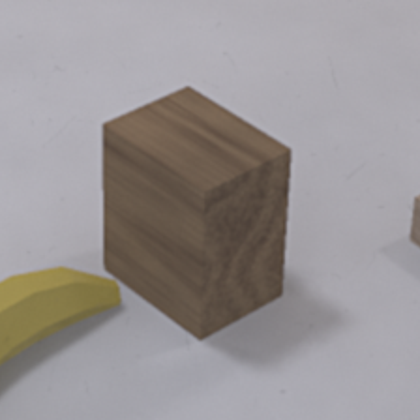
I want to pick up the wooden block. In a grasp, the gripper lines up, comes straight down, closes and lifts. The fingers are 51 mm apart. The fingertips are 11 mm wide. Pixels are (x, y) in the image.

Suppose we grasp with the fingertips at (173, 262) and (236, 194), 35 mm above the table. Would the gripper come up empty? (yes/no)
yes
